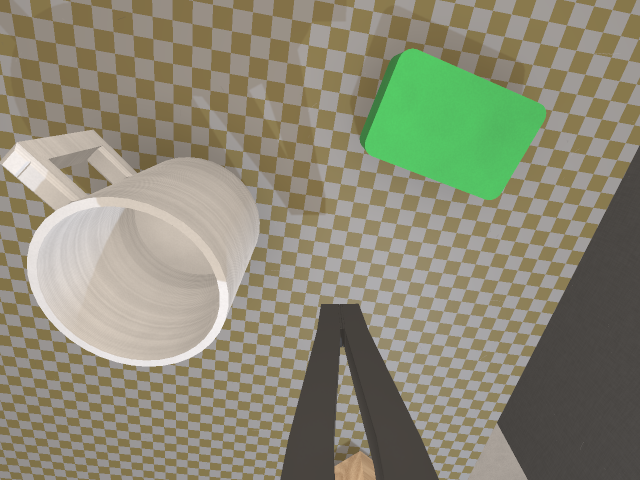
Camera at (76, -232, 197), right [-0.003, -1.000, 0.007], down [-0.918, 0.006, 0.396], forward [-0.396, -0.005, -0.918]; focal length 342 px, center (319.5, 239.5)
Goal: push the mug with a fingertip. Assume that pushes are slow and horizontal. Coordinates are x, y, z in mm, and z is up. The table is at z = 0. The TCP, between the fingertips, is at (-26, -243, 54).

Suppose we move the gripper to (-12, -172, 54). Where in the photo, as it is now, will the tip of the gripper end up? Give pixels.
(193, 289)

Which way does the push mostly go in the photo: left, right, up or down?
left

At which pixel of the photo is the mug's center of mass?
(166, 235)

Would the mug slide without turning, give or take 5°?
No.

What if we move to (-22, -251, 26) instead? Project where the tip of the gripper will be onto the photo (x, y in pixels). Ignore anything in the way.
(351, 278)

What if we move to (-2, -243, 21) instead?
(337, 241)
